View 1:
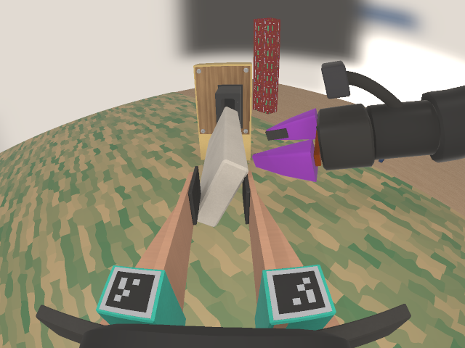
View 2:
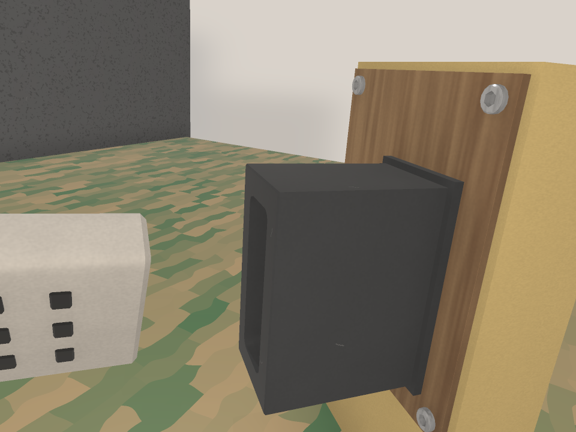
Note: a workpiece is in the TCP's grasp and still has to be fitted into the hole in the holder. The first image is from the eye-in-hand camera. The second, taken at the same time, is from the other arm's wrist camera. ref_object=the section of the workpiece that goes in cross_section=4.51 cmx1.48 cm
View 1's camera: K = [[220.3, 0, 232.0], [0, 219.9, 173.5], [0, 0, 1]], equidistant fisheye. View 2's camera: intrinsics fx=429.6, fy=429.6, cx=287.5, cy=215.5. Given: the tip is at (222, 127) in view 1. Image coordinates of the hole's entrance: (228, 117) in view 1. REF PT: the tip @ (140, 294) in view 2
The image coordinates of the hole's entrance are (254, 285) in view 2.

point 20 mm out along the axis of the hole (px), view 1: (226, 123)
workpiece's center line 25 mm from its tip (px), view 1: (222, 134)
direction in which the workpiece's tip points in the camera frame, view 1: [-0.02, -0.49, 0.87]
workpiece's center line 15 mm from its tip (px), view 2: (73, 299)
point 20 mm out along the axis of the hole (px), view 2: (176, 293)
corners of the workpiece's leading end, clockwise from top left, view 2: (146, 217), (151, 259), (136, 358), (133, 320)
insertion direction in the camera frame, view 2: [0.94, -0.04, 0.33]
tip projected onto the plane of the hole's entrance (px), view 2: (250, 283)
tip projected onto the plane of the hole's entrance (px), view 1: (225, 118)
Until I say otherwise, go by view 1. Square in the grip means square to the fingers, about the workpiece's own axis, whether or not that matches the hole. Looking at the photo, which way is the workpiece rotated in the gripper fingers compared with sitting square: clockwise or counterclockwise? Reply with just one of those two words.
clockwise
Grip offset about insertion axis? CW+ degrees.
+27°
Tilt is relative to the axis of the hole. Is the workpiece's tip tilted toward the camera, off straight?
No.
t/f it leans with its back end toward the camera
true
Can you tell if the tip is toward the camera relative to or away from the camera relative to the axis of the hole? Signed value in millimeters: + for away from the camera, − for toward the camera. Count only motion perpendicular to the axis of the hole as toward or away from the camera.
2.2
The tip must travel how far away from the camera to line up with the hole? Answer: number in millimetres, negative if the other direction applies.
-2.2
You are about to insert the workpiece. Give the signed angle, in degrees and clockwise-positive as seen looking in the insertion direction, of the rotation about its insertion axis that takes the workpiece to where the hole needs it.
-27°
